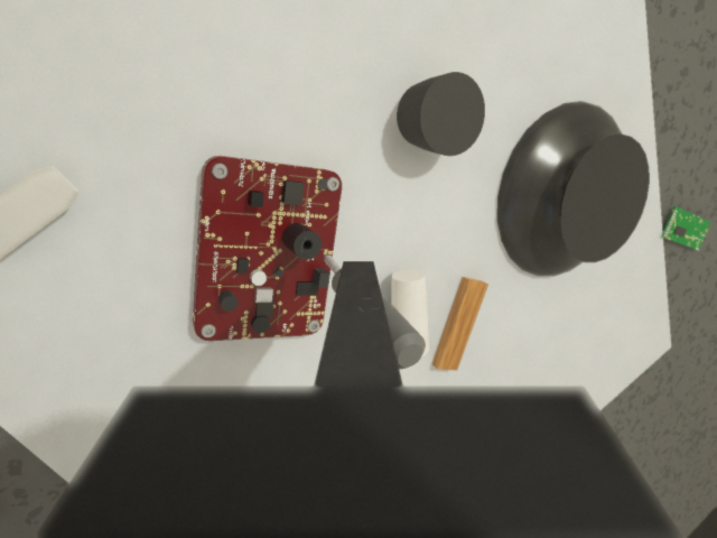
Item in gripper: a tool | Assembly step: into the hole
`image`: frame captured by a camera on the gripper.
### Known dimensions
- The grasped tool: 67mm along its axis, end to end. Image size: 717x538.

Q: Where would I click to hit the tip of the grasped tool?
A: (324, 254)

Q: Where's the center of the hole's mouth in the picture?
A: (308, 245)

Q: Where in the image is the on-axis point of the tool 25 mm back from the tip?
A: (349, 283)

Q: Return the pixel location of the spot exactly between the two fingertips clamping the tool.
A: (358, 284)

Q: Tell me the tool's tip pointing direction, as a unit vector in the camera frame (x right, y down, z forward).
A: [-0.39, -0.41, 0.82]

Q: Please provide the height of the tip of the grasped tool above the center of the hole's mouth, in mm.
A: 12.7

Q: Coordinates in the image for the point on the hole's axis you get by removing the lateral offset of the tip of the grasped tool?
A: (319, 253)

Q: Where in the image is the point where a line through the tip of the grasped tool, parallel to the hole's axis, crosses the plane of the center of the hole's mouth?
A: (312, 246)

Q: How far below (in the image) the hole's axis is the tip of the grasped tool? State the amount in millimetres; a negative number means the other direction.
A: 0.6

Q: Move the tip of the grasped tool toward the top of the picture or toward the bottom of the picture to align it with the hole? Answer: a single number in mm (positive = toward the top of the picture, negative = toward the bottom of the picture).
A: 0.6

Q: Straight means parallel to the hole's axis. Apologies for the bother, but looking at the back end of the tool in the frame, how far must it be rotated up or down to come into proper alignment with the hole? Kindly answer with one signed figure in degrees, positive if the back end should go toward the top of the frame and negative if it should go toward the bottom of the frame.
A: +7°

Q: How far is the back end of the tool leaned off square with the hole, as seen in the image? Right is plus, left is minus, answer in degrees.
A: -3°

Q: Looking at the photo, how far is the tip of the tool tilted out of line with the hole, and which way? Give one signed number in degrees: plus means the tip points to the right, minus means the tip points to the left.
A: 3°
